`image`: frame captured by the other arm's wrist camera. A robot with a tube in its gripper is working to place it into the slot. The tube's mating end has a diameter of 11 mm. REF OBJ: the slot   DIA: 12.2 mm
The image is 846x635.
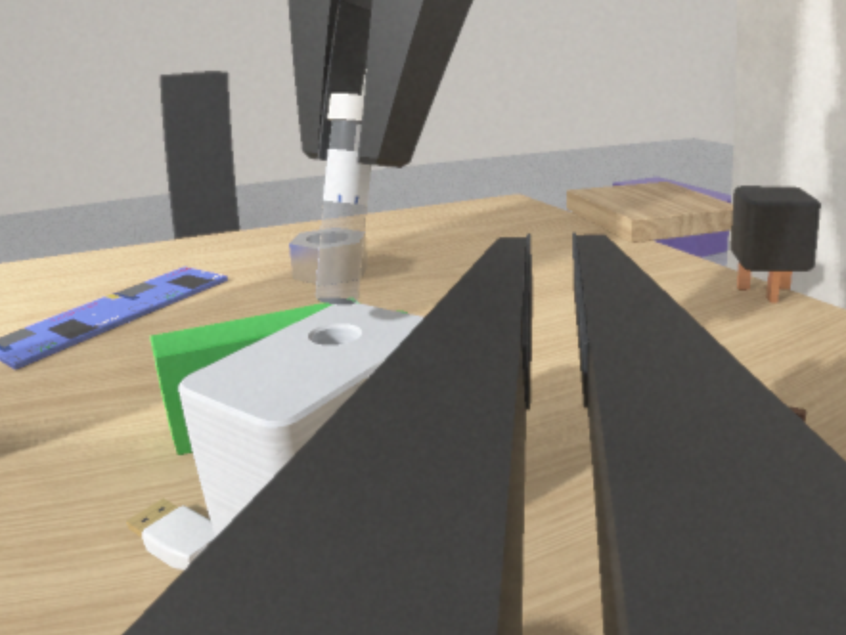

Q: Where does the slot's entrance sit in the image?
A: (334, 334)
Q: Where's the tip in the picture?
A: (336, 301)
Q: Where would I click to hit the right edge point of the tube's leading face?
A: (356, 302)
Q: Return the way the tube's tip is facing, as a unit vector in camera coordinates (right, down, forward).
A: [-0.11, 0.99, 0.01]
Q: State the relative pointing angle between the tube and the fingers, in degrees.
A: 0°
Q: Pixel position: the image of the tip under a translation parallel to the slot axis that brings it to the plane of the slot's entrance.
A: (339, 328)
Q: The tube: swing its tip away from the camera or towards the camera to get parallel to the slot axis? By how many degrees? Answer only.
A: Away, 10°
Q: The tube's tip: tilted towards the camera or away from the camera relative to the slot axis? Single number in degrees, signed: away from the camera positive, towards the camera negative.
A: -10
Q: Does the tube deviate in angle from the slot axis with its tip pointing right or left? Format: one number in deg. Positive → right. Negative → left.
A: -10
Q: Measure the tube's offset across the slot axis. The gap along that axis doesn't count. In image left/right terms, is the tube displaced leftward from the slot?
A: No
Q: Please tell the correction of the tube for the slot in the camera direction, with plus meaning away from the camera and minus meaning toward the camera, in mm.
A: -3.4 mm
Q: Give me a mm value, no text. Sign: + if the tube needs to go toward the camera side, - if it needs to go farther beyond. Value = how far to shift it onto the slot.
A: 3.4
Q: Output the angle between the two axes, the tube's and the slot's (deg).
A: 14°
